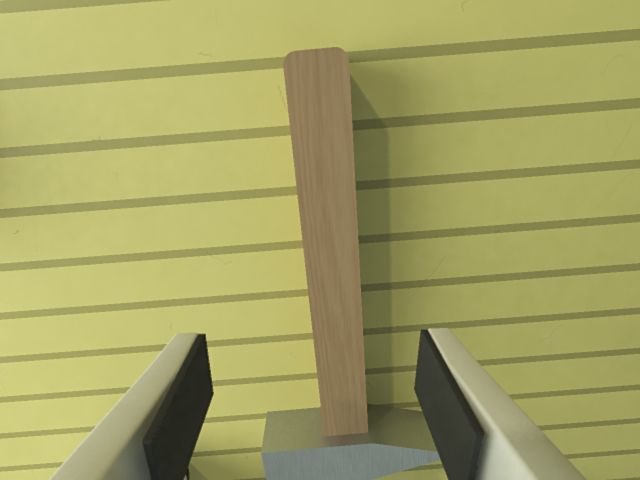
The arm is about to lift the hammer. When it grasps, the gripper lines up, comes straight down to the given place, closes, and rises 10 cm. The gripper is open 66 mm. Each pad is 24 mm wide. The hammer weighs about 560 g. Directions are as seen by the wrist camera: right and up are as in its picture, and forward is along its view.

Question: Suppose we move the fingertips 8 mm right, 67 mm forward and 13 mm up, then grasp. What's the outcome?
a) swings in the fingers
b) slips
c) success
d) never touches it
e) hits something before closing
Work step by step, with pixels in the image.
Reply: Open fingertips: (268, 291) and (396, 290)
Their height above the table: 7 mm
Way in: clear.
The fingers overlap it by 14 mm from their tips.
Width at the pads: 26 mm
Once gripped, the pads press on it head-on.
Weight: about 560 g
Center of mass: (339, 426), 85 mm horizontally from the middle of where it's gripped
That's more twist than the pads can resist.
Answer: a

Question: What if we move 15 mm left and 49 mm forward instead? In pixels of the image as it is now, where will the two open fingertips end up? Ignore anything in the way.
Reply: (211, 325) and (354, 323)

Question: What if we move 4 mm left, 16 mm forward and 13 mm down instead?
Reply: (212, 384) and (393, 380)
